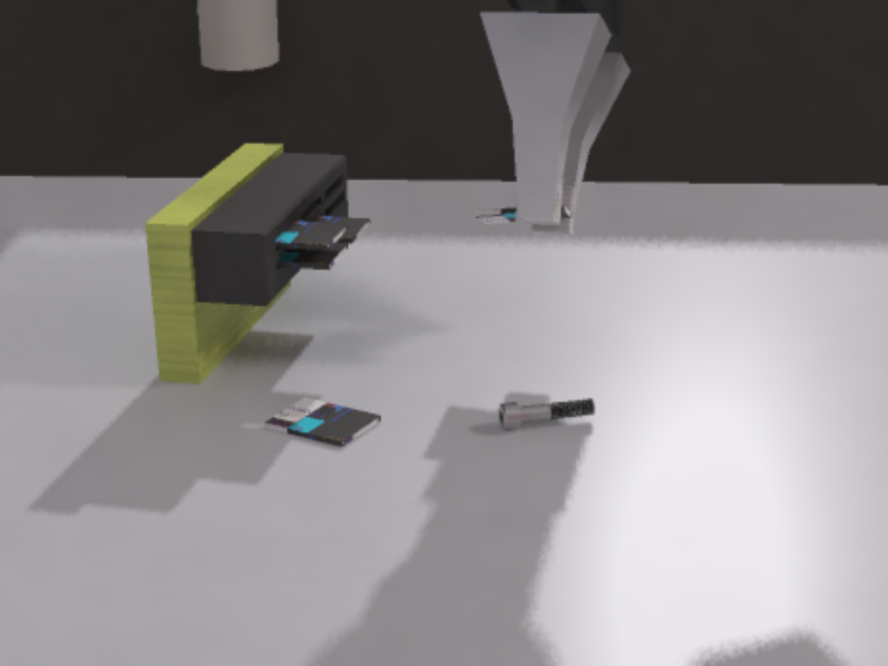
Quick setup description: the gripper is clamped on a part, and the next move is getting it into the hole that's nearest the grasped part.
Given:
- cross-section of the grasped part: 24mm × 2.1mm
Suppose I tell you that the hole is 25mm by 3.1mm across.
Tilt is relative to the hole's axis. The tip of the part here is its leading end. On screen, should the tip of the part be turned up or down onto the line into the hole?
up
